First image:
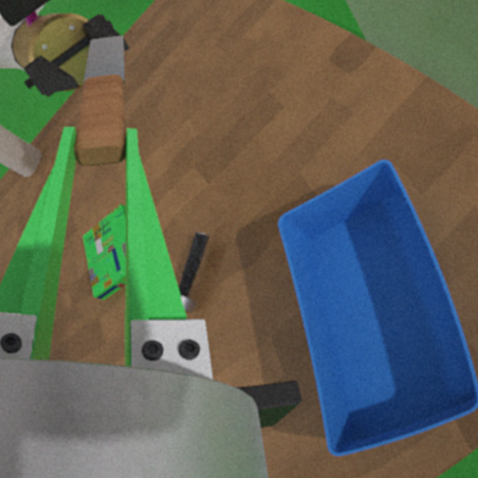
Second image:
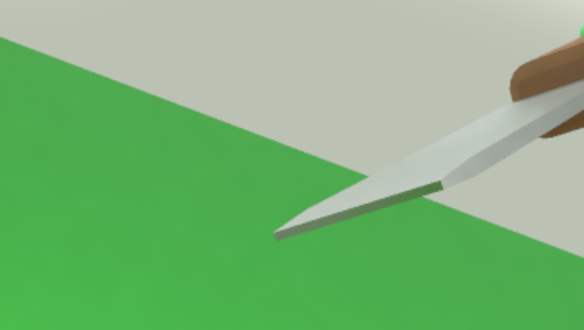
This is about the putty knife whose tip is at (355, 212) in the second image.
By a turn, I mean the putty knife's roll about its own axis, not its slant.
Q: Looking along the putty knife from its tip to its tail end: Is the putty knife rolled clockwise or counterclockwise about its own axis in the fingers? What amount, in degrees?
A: Clockwise, 9.0°
